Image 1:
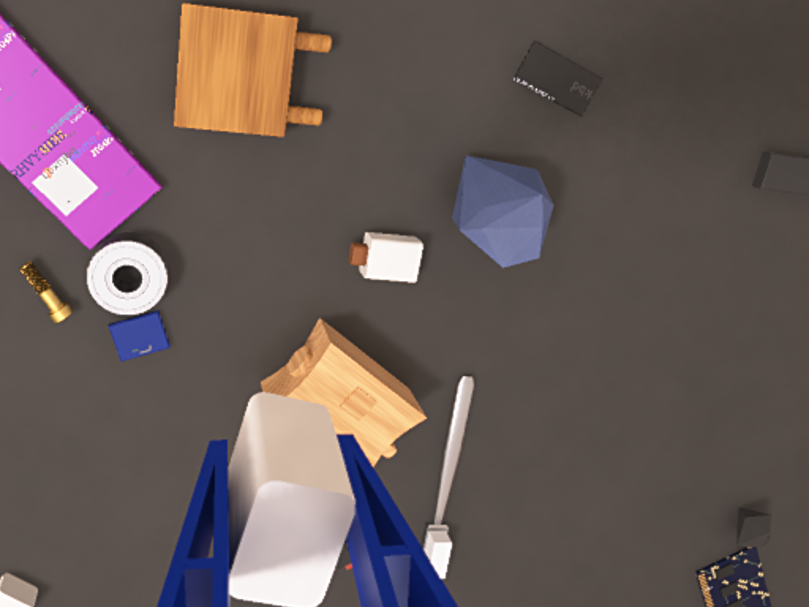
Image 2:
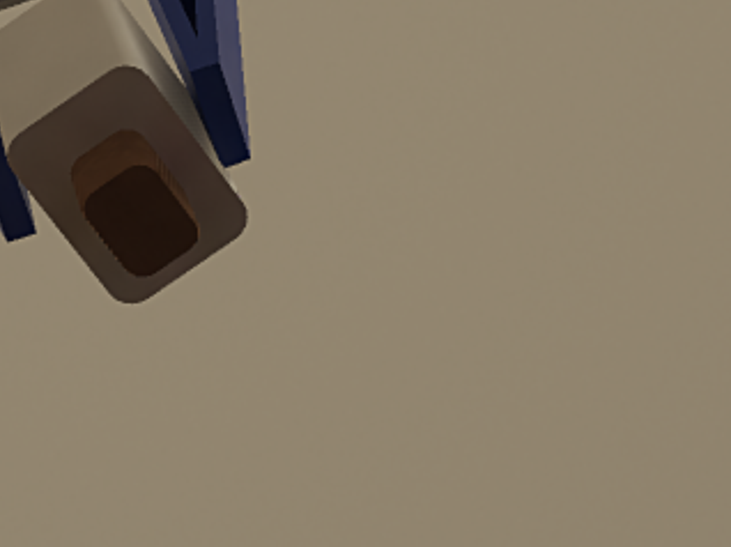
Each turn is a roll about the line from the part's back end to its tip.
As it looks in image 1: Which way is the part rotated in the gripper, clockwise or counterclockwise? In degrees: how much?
17° clockwise
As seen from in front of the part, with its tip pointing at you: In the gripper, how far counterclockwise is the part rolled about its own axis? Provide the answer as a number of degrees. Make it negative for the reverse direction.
17
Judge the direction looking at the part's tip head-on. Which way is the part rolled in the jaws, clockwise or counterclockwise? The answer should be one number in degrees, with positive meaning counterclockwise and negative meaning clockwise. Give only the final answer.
17
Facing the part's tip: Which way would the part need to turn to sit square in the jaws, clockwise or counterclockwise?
clockwise
